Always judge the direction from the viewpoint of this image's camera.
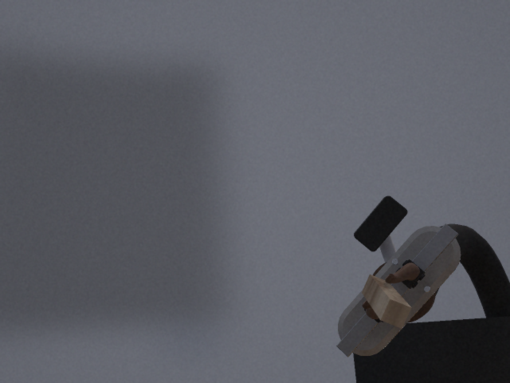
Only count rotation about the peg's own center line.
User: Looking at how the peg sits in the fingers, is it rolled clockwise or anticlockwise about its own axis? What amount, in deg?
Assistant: Anticlockwise, 17 degrees
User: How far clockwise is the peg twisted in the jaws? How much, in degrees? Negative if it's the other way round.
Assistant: -17
